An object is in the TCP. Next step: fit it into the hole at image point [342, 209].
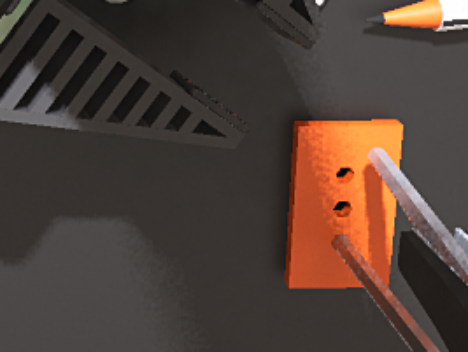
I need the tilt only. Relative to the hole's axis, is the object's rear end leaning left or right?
left

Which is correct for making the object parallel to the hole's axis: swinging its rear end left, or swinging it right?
right

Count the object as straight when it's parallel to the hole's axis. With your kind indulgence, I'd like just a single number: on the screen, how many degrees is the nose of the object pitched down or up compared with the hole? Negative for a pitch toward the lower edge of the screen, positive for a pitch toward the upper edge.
-3°

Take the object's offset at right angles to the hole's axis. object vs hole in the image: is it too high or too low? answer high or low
high

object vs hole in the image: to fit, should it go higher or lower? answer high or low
low

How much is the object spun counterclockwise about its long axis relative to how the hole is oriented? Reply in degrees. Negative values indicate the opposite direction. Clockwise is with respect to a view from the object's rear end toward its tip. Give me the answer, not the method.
0

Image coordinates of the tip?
(376, 156)

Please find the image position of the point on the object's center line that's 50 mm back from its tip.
(430, 228)

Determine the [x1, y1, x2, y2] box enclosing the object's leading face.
[367, 147, 386, 164]

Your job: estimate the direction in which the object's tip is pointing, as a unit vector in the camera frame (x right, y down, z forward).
[0.16, -0.15, 0.97]

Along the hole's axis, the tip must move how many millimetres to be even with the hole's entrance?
9 mm

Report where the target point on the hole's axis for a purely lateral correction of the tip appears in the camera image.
(355, 223)

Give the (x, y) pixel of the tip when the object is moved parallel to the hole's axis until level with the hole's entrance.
(363, 144)
